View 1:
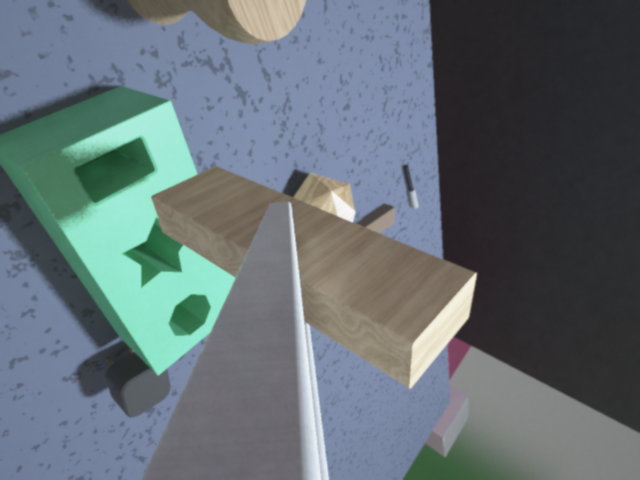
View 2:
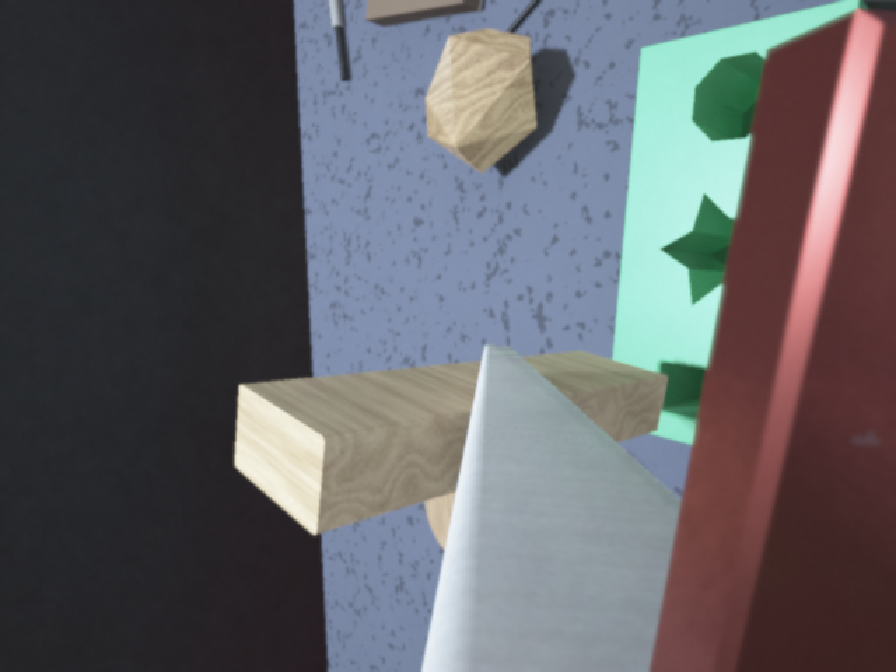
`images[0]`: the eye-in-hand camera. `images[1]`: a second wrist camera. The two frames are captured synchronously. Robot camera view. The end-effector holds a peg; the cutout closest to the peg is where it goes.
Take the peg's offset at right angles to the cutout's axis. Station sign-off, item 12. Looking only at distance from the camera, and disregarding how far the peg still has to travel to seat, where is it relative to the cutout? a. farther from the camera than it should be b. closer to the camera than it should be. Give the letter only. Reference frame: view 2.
a
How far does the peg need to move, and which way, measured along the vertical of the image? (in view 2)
7 mm toward the bottom
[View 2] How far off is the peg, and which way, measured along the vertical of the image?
7 mm toward the top
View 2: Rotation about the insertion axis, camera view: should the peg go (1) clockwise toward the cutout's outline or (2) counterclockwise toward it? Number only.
2
